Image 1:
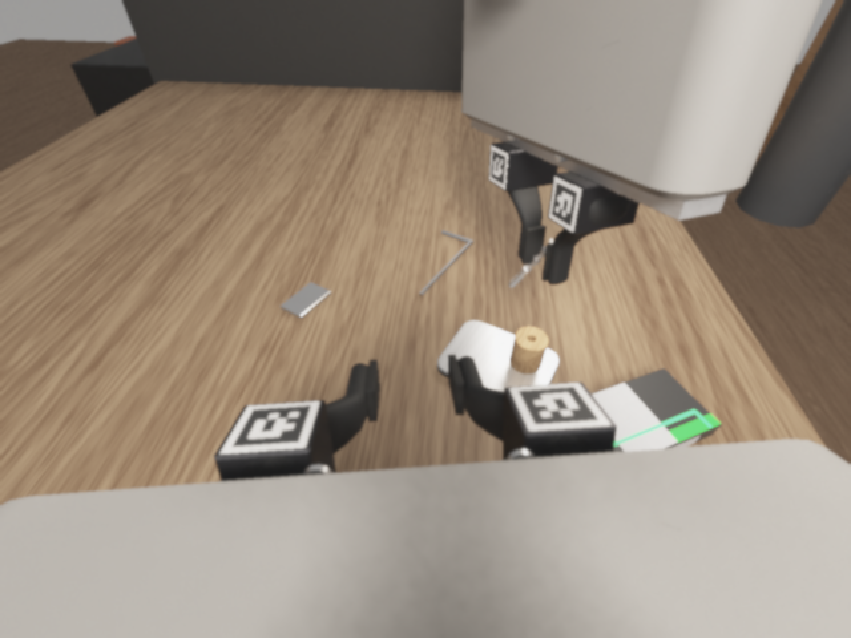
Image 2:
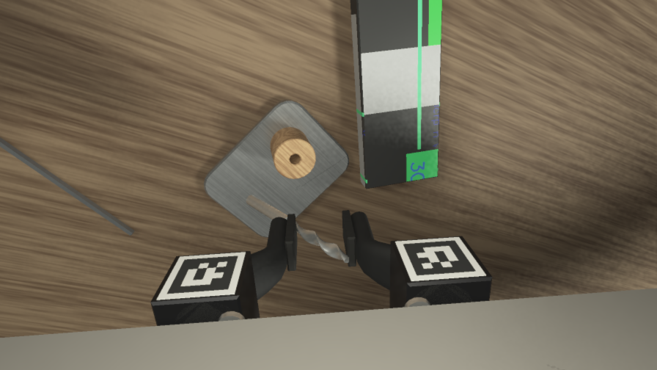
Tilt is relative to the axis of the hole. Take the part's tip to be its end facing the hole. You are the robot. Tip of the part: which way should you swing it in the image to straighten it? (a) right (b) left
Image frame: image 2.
a
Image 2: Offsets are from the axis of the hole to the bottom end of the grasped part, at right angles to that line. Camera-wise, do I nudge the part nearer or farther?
nearer
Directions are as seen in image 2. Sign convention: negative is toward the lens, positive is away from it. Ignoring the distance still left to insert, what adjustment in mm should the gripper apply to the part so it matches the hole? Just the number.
-3.2
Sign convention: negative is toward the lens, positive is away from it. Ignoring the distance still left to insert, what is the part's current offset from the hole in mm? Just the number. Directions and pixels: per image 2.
3.2
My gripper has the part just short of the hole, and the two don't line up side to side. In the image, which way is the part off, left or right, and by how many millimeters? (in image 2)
Left, 21.1 mm
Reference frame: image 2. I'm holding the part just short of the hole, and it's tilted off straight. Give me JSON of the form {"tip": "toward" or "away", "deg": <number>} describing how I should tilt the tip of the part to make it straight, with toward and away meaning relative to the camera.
{"tip": "away", "deg": 7.0}
